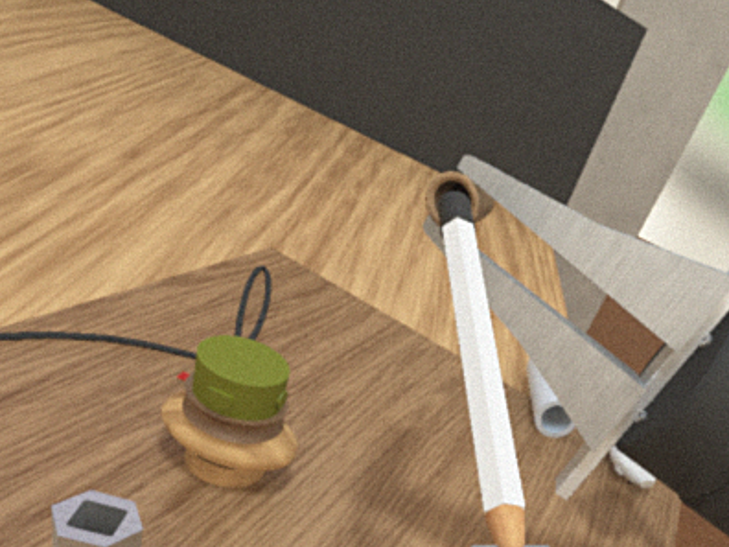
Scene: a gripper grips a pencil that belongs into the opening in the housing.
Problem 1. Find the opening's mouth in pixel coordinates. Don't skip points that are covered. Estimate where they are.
[452, 202]
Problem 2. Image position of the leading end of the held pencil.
[453, 205]
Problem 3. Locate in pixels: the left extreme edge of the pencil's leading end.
[440, 206]
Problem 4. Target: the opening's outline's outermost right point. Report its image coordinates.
[471, 202]
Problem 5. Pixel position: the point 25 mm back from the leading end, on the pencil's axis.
[462, 260]
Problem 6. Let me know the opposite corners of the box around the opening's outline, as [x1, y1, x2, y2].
[433, 180, 471, 223]
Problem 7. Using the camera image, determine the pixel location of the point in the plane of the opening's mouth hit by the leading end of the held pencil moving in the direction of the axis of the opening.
[457, 204]
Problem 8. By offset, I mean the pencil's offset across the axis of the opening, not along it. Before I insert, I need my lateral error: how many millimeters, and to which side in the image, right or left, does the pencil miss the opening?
1.5 mm, right
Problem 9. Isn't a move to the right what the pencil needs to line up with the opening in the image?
No
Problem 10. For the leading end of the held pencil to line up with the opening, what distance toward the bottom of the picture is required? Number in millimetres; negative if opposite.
-0.6
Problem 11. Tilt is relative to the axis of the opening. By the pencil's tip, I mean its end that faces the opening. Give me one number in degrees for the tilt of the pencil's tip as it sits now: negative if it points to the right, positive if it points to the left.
+10°
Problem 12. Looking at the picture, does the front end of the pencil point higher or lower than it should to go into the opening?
higher
